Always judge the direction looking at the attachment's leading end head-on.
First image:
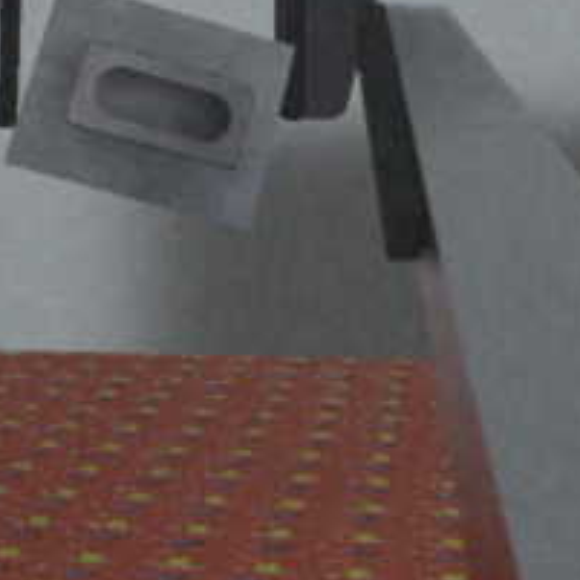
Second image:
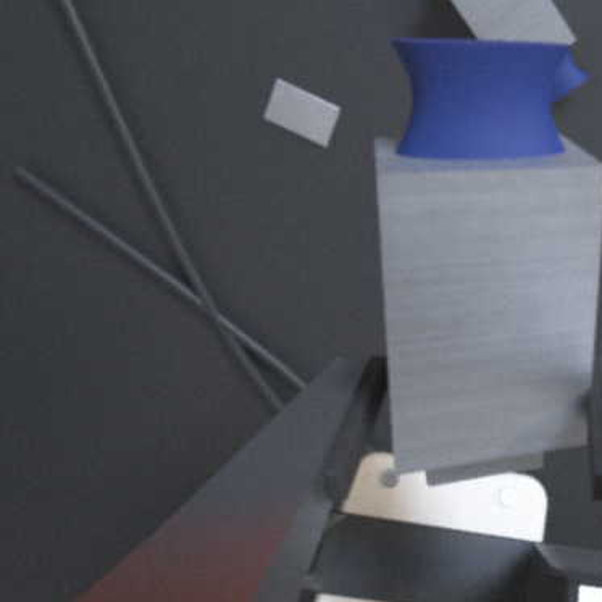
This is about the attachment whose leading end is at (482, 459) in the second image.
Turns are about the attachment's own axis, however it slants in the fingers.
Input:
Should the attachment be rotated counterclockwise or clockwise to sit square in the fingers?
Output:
counterclockwise
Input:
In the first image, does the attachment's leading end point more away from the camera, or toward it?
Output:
toward
